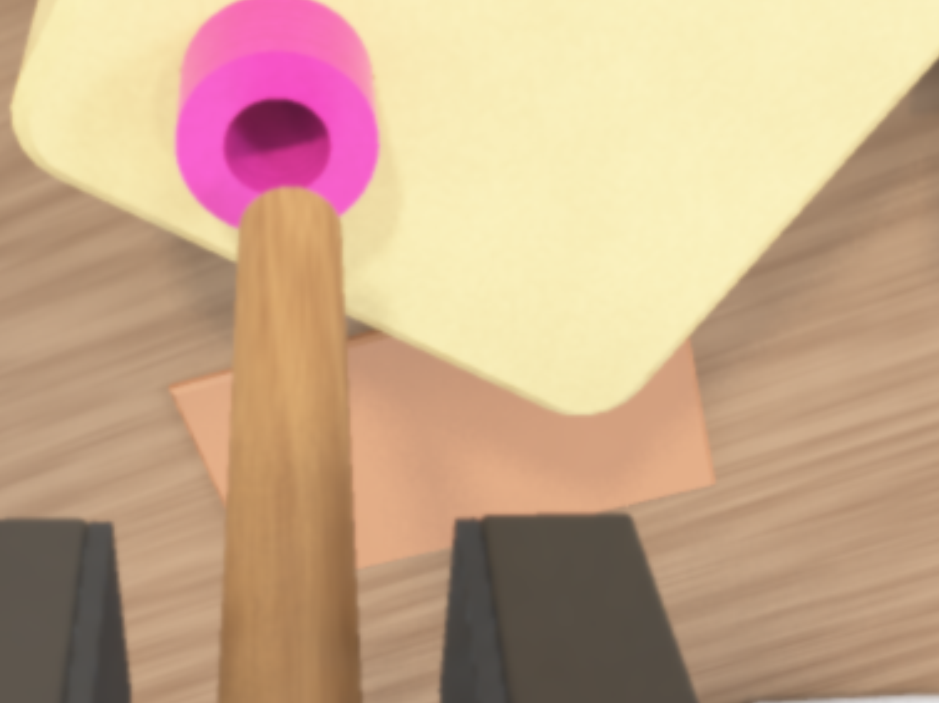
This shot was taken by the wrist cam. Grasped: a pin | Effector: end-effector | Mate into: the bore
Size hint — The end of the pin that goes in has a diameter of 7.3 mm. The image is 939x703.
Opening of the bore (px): [277, 147]
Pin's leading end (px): [290, 232]
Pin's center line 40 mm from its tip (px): [289, 647]
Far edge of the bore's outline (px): [277, 195]
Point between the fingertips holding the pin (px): [284, 608]
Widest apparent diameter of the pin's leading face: 103 px
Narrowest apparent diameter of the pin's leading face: 89 px
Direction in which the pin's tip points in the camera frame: [0.00, -0.69, 0.73]
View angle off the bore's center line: 29 deg
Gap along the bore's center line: 8 mm
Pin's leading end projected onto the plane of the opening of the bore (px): [289, 177]

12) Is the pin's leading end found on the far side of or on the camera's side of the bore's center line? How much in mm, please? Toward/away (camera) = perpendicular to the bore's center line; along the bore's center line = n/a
Far side, 3 mm

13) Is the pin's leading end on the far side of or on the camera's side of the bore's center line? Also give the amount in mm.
Far side, 3 mm

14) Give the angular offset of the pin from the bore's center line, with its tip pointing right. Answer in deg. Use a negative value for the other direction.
1

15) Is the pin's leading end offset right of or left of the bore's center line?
Right
